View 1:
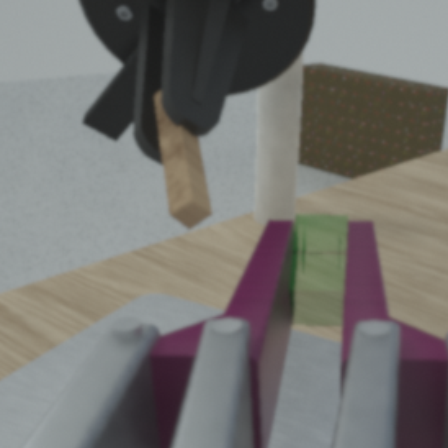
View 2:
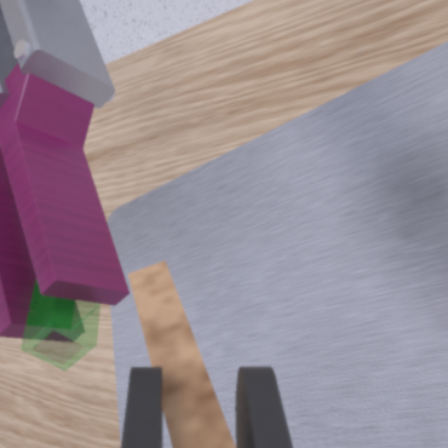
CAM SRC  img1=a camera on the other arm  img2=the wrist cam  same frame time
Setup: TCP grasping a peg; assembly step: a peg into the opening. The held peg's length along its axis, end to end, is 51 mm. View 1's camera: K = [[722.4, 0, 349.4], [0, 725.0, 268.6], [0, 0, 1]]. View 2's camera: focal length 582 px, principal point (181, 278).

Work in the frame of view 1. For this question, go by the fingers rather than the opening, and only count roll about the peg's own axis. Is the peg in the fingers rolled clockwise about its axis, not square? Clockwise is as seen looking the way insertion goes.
no
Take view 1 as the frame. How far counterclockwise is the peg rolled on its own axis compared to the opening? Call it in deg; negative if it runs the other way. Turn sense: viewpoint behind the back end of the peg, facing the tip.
-32
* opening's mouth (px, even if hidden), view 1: (322, 231)
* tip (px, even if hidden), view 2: (152, 281)
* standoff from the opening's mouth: 4 mm
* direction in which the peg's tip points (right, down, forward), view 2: [-0.21, -0.51, 0.83]
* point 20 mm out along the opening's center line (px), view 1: (326, 175)
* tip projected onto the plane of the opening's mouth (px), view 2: (152, 266)
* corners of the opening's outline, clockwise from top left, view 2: (31, 350), (53, 330), (85, 347), (63, 365)
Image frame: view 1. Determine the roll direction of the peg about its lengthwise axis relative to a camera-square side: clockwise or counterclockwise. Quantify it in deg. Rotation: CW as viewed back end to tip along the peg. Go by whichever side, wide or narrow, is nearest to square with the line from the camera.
clockwise, 35 deg
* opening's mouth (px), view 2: (58, 348)
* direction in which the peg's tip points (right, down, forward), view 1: [0.24, 0.73, -0.64]
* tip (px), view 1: (191, 216)
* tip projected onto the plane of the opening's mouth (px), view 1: (188, 228)
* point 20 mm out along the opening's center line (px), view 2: (45, 427)
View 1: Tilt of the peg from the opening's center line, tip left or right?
right
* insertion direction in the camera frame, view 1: [-0.02, 0.75, -0.66]
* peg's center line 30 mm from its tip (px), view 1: (179, 139)
